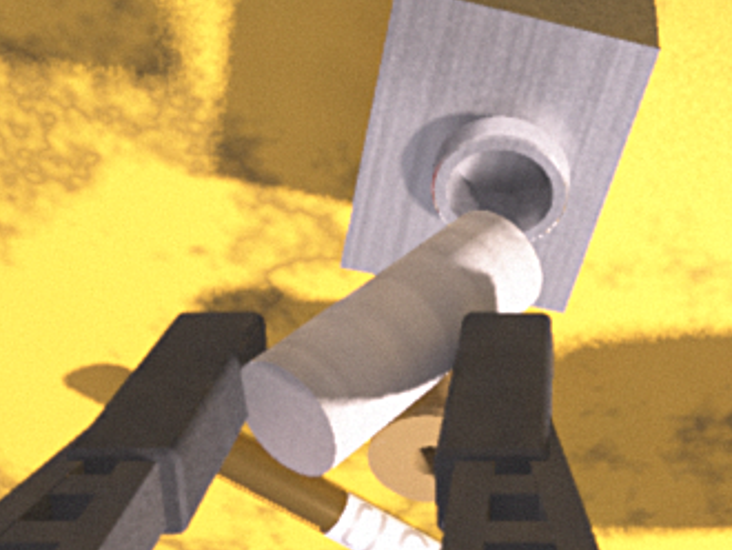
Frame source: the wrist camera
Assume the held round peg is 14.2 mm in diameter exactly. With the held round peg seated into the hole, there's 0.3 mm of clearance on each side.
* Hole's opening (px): (500, 194)
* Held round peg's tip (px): (494, 261)
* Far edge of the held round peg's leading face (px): (489, 305)
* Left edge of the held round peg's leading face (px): (449, 241)
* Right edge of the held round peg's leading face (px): (540, 283)
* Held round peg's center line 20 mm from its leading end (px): (392, 338)
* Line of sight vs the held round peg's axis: 47°
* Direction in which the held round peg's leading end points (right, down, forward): [0.55, -0.47, 0.69]
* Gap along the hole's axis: 18.6 mm
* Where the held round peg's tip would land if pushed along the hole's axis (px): (499, 175)
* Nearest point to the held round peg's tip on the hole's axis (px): (494, 280)
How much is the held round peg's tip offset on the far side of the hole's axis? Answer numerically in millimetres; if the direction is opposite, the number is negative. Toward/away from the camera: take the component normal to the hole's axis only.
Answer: -3.1
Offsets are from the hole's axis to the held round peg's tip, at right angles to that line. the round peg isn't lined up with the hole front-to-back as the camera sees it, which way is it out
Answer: forward, toward the camera
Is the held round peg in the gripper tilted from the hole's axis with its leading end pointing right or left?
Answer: Right
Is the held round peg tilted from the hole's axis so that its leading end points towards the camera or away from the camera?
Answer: Away
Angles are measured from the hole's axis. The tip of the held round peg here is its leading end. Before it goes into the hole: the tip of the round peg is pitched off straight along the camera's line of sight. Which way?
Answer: Away from the lens
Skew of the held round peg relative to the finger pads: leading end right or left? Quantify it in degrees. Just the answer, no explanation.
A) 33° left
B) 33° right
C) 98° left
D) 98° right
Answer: B
